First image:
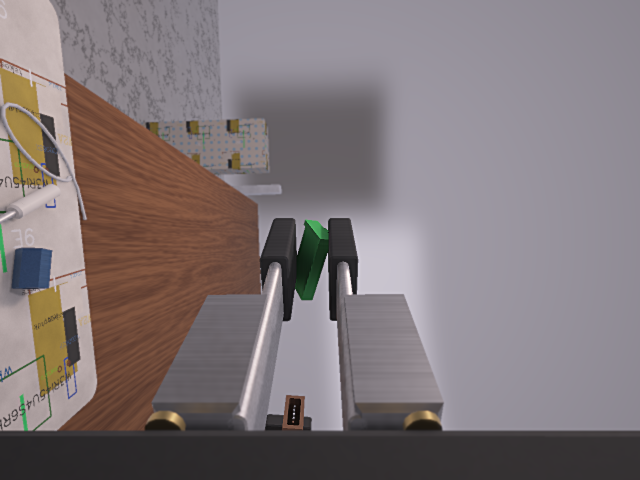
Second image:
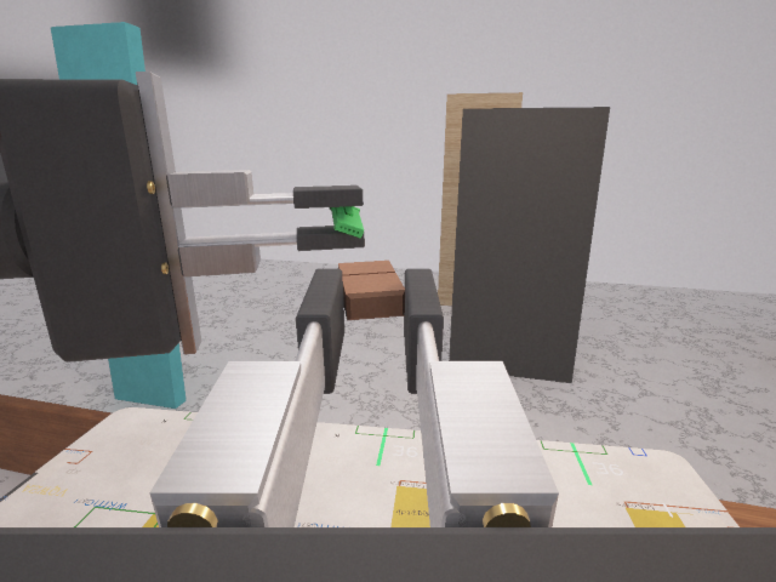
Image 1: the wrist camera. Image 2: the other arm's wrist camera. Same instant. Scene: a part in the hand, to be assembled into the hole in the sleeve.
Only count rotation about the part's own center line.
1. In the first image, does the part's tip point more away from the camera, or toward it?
Away
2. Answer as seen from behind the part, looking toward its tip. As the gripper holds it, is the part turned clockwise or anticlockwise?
Anticlockwise
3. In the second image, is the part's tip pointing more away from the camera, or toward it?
Toward
